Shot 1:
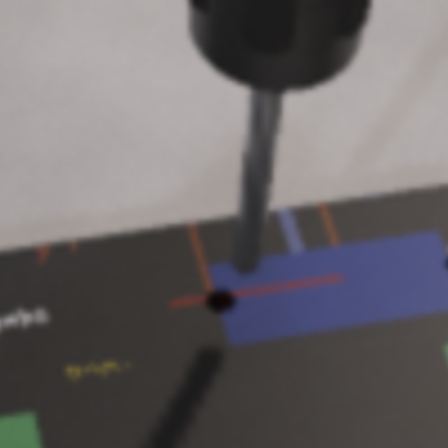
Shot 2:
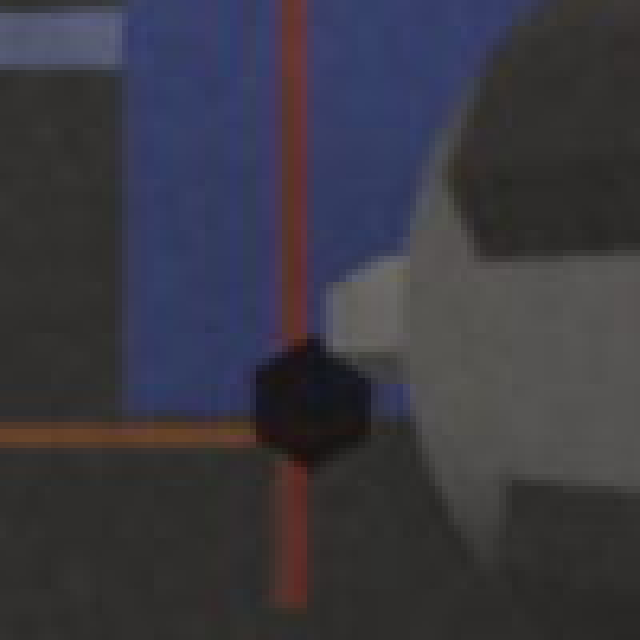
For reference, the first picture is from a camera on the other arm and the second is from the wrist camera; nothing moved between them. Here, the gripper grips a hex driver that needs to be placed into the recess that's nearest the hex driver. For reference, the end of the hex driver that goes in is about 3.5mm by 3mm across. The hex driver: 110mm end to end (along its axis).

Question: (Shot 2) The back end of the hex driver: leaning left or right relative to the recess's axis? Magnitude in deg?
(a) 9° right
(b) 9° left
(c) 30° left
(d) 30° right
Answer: a

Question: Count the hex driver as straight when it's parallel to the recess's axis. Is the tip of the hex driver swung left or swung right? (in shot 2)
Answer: It's swung left.
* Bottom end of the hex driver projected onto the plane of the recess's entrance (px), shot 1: (244, 307)
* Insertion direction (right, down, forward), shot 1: [-0.07, 0.65, 0.76]

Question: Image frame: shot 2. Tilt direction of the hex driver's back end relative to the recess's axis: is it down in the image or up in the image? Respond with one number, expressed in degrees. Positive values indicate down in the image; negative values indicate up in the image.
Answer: 0
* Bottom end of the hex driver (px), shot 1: (245, 264)
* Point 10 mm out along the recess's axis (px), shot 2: (326, 410)
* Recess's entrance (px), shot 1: (220, 301)

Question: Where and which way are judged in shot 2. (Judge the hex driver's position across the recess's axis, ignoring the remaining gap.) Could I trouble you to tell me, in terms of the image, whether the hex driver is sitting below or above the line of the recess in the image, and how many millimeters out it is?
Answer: Above, 2.4 mm

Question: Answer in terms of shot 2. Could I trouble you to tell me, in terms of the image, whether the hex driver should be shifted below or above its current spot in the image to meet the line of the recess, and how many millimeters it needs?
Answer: Below, 2.4 mm
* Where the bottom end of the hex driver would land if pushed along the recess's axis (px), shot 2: (367, 320)
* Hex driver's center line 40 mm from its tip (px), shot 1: (272, 49)
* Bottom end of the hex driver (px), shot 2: (380, 321)
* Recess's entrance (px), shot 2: (313, 404)
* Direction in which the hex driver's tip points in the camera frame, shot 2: [-0.13, 0.01, 0.99]
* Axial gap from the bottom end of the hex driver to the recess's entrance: 7.9 mm
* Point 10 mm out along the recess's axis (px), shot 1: (222, 244)
